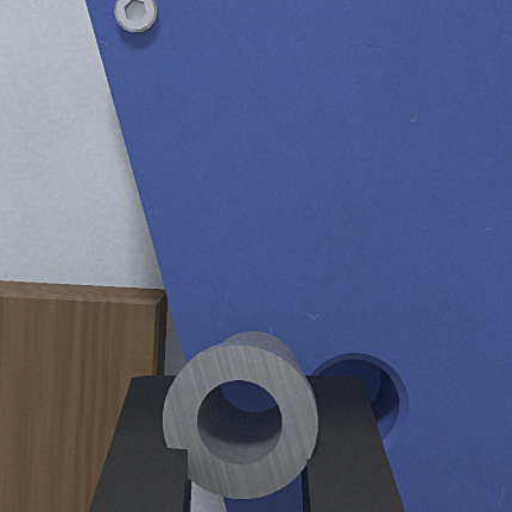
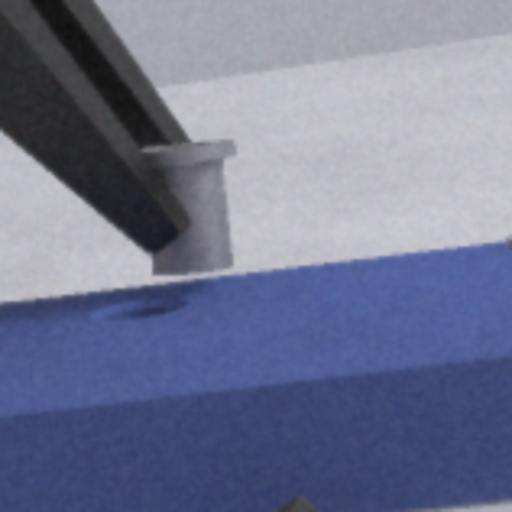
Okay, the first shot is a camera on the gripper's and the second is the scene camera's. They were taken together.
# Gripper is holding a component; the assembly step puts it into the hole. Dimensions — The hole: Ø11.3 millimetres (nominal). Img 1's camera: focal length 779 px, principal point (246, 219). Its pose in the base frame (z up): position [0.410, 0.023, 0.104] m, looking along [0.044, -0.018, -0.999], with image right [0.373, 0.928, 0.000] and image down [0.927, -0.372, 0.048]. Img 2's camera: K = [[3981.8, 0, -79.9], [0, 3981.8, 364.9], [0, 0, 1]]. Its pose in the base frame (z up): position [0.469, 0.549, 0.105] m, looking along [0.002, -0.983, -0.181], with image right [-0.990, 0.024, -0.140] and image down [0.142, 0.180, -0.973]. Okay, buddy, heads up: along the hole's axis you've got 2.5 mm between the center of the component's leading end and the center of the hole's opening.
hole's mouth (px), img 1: (354, 407)
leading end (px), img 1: (253, 377)
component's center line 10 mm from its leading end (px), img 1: (246, 402)
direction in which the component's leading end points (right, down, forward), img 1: [0.09, -0.05, 0.99]
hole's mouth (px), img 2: (139, 309)
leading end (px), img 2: (193, 270)
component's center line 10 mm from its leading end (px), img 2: (185, 197)
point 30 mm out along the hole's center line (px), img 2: (110, 87)
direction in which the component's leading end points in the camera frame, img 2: [0.11, 0.99, 0.10]
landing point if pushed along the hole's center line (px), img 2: (195, 288)
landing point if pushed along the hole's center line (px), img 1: (253, 372)
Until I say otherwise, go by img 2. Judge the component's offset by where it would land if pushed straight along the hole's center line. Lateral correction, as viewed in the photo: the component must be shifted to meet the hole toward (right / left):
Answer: Left
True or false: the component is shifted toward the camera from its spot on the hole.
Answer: False
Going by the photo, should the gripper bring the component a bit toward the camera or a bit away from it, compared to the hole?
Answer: A bit toward the camera, 10 mm.
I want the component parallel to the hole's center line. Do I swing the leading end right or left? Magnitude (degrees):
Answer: 1 degree right
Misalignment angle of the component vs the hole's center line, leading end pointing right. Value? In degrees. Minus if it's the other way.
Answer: -1
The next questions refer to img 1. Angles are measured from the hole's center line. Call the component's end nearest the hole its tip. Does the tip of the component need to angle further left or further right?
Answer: Further left
